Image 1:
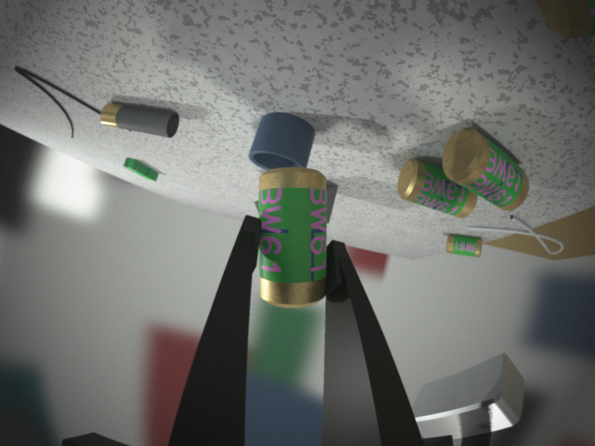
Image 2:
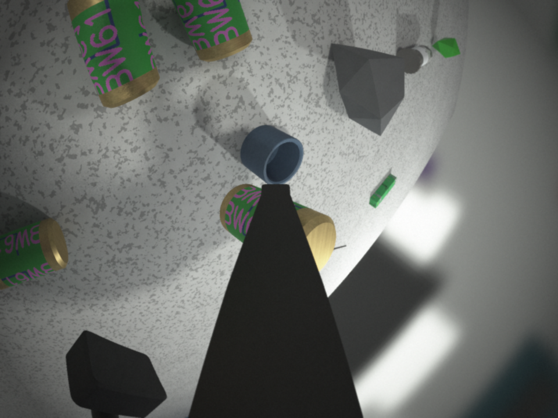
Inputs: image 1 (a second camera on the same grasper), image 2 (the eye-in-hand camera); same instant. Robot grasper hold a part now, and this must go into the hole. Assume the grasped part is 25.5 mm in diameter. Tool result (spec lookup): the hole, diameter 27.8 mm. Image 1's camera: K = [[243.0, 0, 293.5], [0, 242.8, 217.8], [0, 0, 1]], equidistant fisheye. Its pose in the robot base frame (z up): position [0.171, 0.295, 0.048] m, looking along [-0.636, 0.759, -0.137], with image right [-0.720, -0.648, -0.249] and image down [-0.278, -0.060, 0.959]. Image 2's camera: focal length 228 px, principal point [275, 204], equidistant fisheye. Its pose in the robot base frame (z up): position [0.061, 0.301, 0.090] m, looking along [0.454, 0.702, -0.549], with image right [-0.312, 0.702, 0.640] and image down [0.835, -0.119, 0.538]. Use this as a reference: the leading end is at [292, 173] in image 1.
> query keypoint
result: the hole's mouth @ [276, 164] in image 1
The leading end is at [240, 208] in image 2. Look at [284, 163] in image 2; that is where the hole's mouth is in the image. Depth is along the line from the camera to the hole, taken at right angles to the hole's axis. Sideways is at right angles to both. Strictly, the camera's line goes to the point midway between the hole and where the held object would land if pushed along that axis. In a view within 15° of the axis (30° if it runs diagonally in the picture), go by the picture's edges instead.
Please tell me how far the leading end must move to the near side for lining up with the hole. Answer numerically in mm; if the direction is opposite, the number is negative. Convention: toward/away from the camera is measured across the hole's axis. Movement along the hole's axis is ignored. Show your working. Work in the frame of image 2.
Image 2: leading end at [240, 208], hole at [284, 163]
Image 1: leading end at [292, 173], hole at [276, 164]
Let g be the gap along the axis, d the offset away from image 2's camera, and s the offset downward in image 2
s ≈ 34.2 mm
In image 2 it looks -6.1 mm out along the axis: 0.79 g + 0.6 d - 0.09 s = -6.1
In image 1 it looks 6.8 mm across the axis (right is positive): -0.88 d - 0.47 s = 6.8
Solving: g = 15.9 mm, d = -26.0 mm
So: -26.0

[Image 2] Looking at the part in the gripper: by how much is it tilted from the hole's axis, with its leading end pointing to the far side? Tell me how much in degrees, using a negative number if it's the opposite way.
11

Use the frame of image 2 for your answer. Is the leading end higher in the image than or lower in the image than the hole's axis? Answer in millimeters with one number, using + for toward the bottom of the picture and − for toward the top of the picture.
34.2
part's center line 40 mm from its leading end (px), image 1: [292, 277]
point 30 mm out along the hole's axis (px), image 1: [261, 215]
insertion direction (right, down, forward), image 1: [0.25, -0.96, 0.14]
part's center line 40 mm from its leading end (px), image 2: [300, 241]
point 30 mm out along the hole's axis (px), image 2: [321, 187]
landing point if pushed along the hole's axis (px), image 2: [224, 191]
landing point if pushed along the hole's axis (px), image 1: [302, 137]

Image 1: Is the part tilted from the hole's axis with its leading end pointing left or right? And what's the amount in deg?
left, 15 degrees
